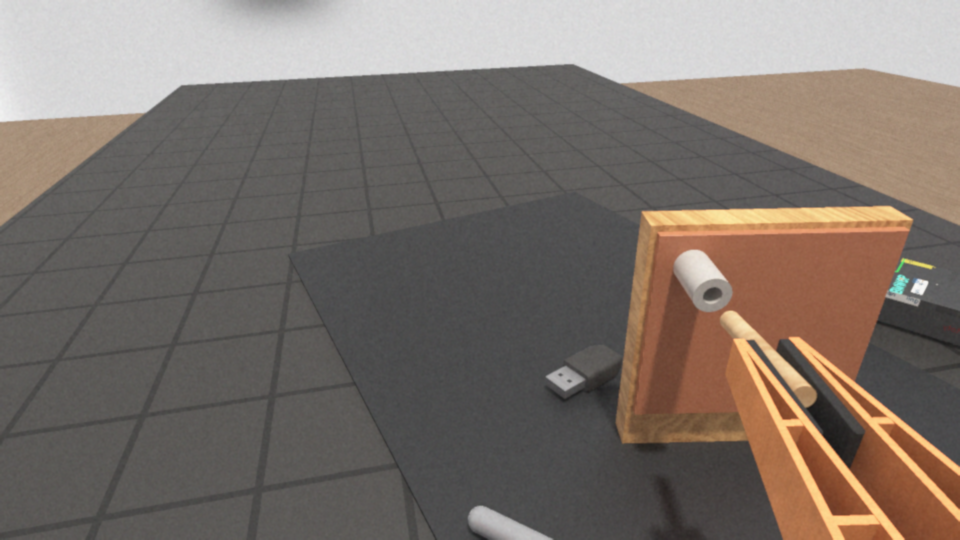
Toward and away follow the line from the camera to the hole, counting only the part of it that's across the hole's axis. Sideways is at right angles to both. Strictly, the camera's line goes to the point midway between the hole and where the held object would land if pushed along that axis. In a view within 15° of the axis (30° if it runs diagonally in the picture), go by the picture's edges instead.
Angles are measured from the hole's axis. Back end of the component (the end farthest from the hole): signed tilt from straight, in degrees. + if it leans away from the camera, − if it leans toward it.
-9°
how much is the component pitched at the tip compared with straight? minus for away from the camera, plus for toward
-9°
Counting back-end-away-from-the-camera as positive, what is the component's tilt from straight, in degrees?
-9 degrees
